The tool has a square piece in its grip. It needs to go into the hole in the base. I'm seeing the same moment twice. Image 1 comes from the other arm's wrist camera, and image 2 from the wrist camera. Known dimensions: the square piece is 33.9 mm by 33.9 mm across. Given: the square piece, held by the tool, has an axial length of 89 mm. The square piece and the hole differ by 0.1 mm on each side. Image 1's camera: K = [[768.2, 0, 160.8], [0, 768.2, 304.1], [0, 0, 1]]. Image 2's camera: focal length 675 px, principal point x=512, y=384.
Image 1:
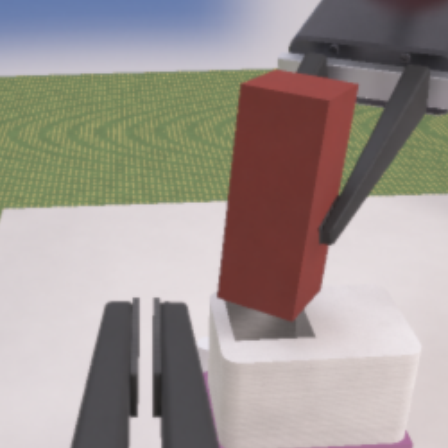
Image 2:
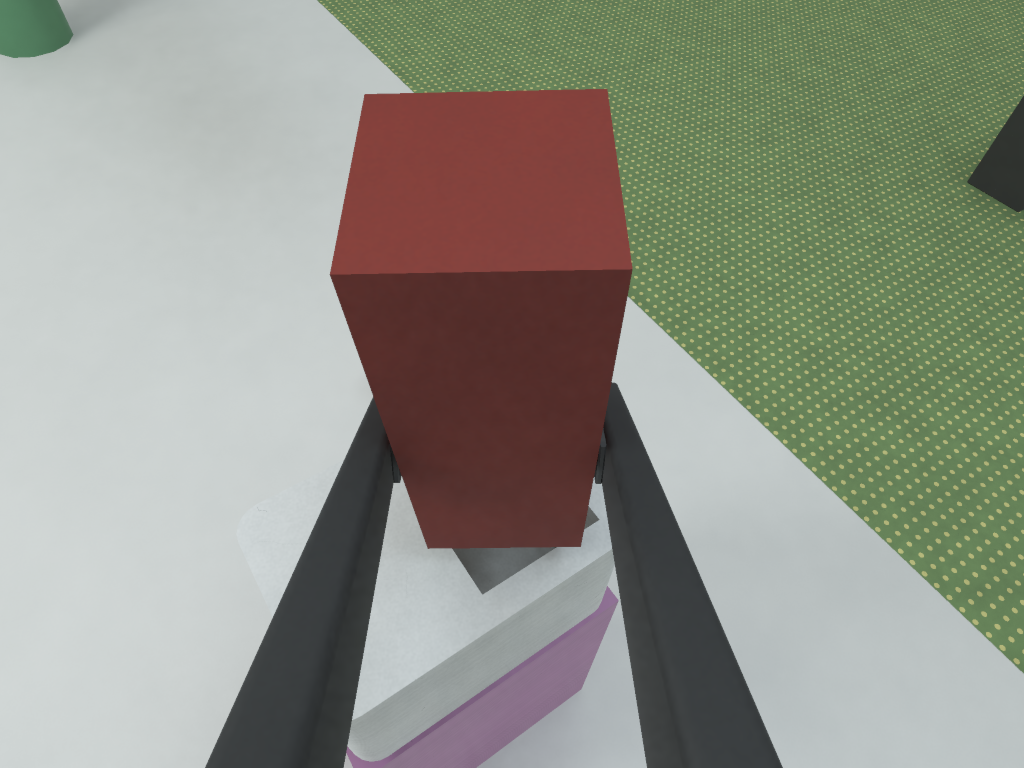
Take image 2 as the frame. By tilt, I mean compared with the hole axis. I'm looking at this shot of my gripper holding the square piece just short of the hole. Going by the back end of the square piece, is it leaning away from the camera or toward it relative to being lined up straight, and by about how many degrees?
Toward the camera, 4°
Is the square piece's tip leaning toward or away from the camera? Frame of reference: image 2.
It's leaning away from the camera.
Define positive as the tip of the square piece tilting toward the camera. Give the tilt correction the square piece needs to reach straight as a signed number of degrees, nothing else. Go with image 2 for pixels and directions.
4
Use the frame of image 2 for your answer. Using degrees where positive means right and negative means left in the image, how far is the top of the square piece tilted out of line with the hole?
-3°
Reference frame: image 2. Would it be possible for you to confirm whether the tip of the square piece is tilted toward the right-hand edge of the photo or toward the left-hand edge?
It is tilted toward the right-hand edge.
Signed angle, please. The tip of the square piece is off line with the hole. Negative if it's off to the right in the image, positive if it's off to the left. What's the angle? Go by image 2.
-3°
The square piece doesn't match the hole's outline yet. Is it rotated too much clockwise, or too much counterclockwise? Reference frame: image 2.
It's rotated too much clockwise.
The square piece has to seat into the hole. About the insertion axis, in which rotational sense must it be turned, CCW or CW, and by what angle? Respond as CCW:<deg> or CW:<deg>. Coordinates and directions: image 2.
CCW:34
